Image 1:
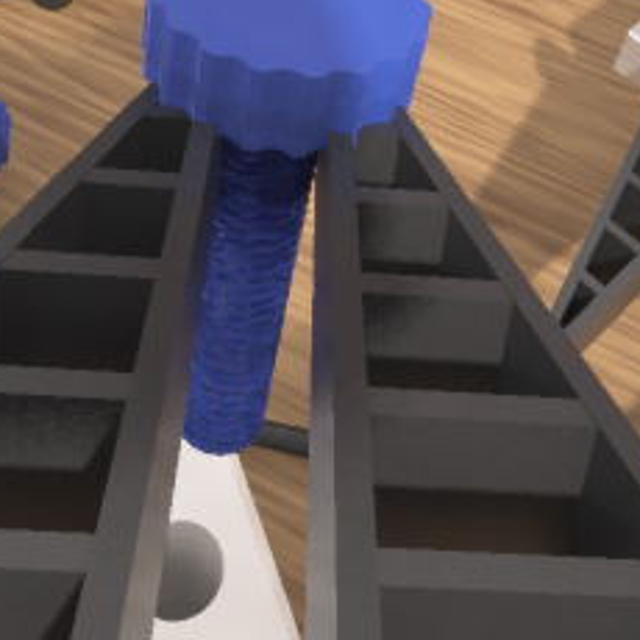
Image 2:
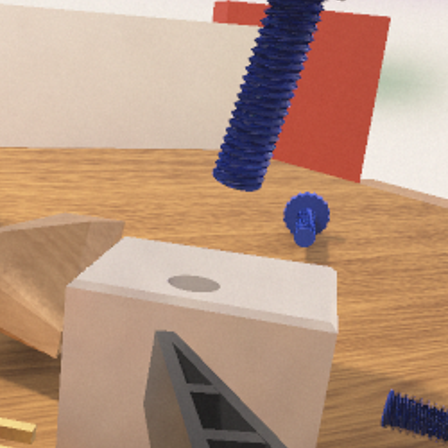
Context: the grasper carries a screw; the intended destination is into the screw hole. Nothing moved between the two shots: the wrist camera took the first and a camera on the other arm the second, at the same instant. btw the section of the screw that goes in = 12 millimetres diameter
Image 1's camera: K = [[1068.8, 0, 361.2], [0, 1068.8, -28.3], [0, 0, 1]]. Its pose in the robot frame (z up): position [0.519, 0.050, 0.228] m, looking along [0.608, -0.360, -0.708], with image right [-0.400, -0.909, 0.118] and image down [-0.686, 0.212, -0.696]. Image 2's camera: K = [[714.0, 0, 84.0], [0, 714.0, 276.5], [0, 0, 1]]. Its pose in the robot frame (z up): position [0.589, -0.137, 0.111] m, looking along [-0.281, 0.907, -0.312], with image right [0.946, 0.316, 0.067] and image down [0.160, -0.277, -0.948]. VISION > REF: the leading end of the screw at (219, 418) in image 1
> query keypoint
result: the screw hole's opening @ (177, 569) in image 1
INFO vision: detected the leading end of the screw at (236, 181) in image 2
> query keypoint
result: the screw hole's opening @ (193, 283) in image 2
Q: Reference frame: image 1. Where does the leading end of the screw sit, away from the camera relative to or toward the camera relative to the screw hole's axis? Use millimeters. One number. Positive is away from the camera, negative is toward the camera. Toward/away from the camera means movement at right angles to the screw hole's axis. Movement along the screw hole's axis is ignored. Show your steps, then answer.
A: Image 1: leading end at (219, 418), screw hole at (177, 569)
Image 2: leading end at (236, 181), screw hole at (193, 283)
Let g be the gap along the axis, d the offset away from image 1's camera, and s the offset to the right in image 1
s ≈ 5.2 mm
In image 1 it looks 17.2 mm out along the axis: 0.26 g + 0.96 d - 0.05 s = 17.2
In image 2 it looks 24.5 mm out along the axis: 0.95 g - 0.14 d - 0.27 s = 24.5
Solving: g = 28.8 mm, d = 10.4 mm
Answer: 10.4

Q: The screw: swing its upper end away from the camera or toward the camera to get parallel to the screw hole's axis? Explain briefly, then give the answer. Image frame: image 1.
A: If it were straight, the screw would be seen about 22° from end-on
It's seen about 36° from end-on
Its upper end leans 36 - 22 = 14° away from the camera, so its leading end points toward the camera
Answer: toward

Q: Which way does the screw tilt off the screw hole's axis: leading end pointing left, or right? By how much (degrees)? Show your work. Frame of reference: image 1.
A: Leading end at (219, 418)
50 mm back along its center line: (268, 131)
If it were straight, that would be at (231, 218)
The difference has a component of 38.3 px right
At about 9.57 px/mm, that's 38.3 / 9.57 = 4.0 mm
Its upper end leans asin(4.0 / 50) = 5° that way, so its leading end points left
Answer: left, 5°
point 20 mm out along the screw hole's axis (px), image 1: (177, 524)
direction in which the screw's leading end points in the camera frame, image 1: [-0.18, 0.84, 0.51]
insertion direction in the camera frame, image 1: [-0.12, 0.70, 0.71]
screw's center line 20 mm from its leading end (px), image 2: (264, 96)
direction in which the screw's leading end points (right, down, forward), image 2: [-0.20, 0.84, 0.50]
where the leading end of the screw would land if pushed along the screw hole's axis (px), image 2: (220, 298)
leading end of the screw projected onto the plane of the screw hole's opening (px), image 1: (215, 493)

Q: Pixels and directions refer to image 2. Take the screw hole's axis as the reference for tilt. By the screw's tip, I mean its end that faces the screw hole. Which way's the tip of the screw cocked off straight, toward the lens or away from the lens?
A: Away

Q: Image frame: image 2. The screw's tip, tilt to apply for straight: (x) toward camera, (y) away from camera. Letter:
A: x
